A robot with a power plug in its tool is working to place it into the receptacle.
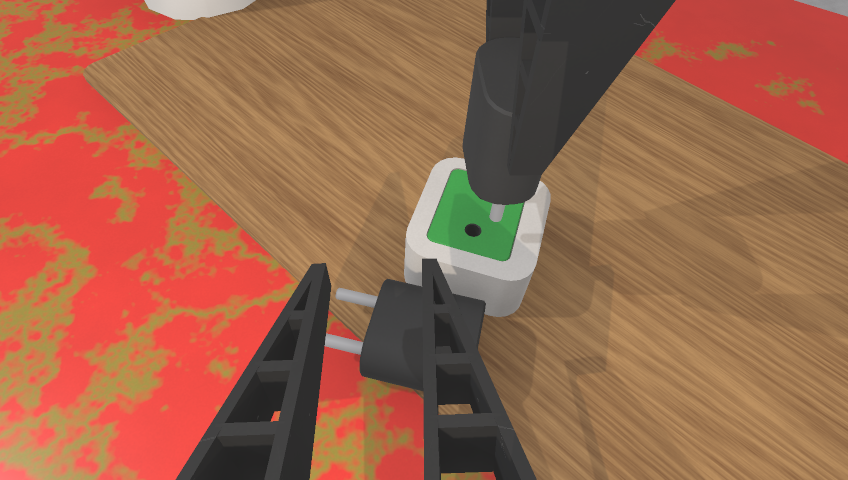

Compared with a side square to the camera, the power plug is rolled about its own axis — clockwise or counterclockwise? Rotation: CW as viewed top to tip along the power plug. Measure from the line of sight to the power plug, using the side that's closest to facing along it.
counterclockwise
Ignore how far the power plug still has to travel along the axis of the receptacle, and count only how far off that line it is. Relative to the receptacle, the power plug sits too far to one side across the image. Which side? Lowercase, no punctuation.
right
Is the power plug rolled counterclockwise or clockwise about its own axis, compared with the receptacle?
counterclockwise
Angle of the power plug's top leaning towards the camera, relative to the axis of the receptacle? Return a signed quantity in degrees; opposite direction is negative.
1
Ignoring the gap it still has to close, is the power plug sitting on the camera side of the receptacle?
Yes
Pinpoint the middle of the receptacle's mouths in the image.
[479, 211]
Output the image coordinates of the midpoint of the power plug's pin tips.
[491, 197]
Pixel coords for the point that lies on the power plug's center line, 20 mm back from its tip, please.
[500, 158]
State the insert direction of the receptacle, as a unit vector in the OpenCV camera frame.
[-0.06, 0.60, 0.80]
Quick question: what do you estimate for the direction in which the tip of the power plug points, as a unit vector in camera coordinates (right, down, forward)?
[-0.05, 0.58, 0.81]
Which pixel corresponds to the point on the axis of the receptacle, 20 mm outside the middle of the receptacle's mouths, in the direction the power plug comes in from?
[486, 175]
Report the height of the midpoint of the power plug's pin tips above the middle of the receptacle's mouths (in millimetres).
12
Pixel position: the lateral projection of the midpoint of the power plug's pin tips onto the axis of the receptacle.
[483, 190]
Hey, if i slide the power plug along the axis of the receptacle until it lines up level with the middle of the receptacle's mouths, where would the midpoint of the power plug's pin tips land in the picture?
[486, 218]
